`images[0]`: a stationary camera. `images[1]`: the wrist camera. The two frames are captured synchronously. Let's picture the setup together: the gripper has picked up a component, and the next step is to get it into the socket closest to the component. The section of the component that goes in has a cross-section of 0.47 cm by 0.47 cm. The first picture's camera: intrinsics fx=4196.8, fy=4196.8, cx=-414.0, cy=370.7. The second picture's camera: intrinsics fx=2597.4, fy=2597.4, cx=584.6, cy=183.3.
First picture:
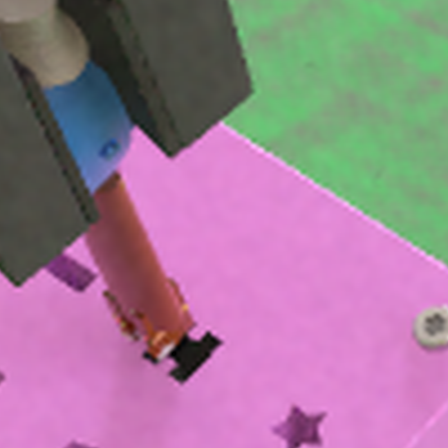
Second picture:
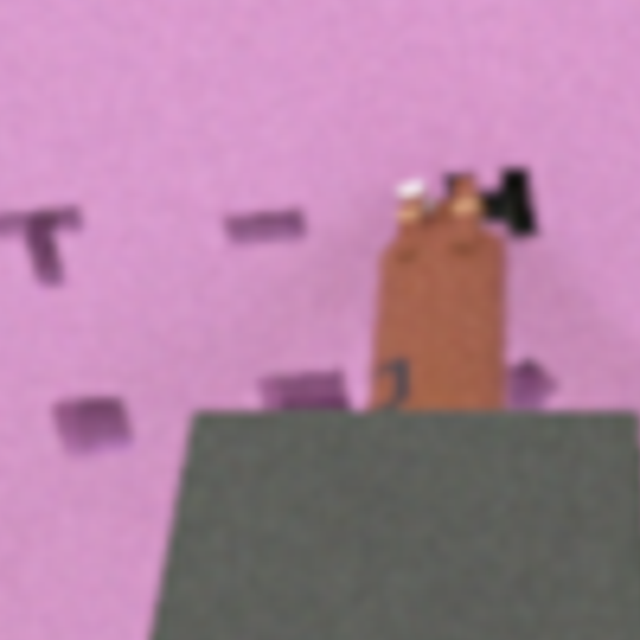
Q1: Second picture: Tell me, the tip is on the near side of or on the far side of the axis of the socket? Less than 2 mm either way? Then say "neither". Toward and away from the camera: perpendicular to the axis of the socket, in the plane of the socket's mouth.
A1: neither
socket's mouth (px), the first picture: [182, 348]
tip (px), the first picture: [158, 330]
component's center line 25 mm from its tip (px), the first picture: [92, 186]
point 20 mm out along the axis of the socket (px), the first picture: [123, 231]
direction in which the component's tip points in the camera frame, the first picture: [0.33, 0.47, 0.82]
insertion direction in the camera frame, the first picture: [0.36, 0.49, 0.79]
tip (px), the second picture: [444, 210]
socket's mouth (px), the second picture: [492, 205]
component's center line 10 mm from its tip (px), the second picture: [440, 304]
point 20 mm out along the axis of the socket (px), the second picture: [476, 406]
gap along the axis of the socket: 0.2 mm
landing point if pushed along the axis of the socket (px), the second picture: [445, 208]
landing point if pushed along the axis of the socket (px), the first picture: [159, 331]

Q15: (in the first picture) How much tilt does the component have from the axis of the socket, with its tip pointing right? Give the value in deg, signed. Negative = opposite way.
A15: -1.0
